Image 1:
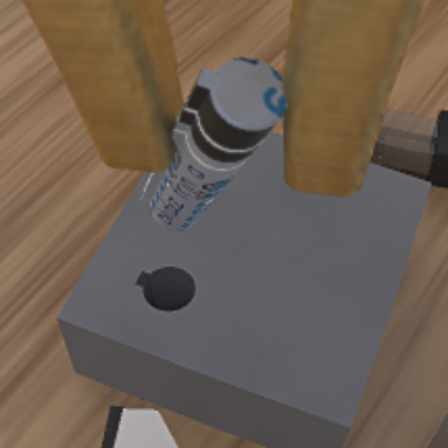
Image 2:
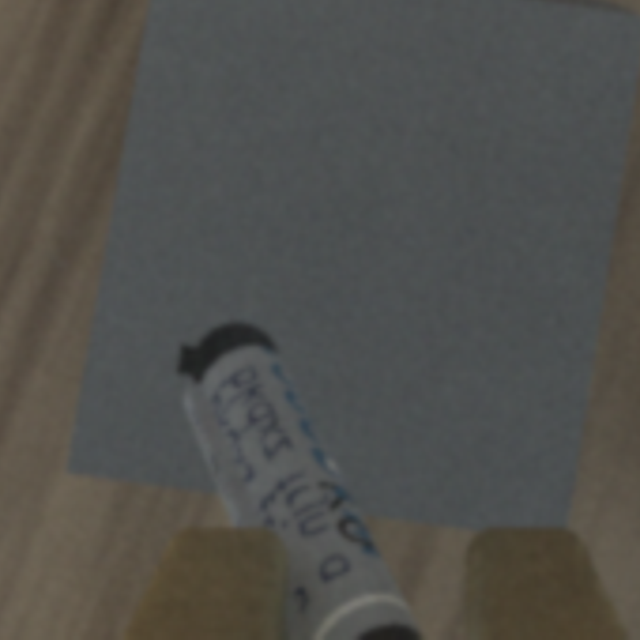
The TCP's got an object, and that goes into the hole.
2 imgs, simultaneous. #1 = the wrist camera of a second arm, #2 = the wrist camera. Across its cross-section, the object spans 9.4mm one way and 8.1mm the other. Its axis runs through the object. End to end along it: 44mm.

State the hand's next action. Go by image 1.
Swing the object's tail end 10 degrees to the left and 24 degrees away from the viewer, pivoting on its tip. Turn it 10 degrees clockwise, as seen from its tail end. Shift the object 2 mm to the left and 4 mm toward the viewer. Then push it straight in.
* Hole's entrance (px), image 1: (169, 288)
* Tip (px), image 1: (175, 205)
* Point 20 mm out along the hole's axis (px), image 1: (163, 215)
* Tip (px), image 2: (242, 383)
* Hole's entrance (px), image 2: (235, 367)
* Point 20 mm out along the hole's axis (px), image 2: (234, 441)
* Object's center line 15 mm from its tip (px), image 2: (295, 497)
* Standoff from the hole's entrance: 17 mm
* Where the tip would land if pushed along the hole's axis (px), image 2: (242, 325)
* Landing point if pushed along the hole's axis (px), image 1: (179, 269)
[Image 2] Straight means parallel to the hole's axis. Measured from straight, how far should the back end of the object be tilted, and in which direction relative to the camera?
20°, toward the camera
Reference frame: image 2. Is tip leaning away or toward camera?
toward
